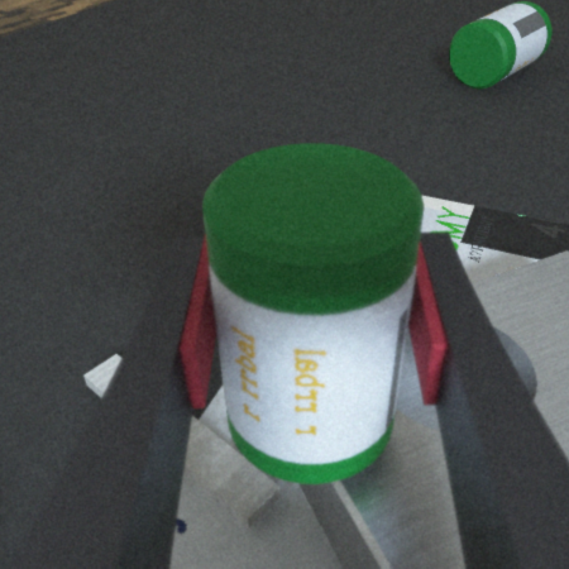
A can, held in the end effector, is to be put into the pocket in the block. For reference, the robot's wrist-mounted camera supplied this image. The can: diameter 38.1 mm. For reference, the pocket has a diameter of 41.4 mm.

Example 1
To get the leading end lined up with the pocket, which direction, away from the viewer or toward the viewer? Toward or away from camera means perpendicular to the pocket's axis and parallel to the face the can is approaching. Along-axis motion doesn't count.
Away
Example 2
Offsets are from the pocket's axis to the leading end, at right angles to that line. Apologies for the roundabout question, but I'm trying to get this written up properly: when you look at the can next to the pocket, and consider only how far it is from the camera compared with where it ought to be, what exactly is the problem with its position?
It's too close to the camera
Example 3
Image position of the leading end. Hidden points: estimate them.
x=310, y=415
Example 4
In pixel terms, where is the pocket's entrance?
x=452, y=367
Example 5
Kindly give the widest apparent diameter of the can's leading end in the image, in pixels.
147
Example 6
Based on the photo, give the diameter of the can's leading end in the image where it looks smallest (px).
118
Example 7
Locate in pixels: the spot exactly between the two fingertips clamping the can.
x=311, y=258
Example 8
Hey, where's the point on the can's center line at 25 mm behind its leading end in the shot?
x=311, y=338
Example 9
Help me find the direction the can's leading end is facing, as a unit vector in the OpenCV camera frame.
[0.01, 0.79, 0.61]
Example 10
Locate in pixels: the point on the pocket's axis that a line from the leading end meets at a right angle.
x=454, y=359
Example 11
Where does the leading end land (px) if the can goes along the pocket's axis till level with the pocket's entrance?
x=310, y=424
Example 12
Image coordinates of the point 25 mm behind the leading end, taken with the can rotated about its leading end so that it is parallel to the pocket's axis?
x=310, y=338
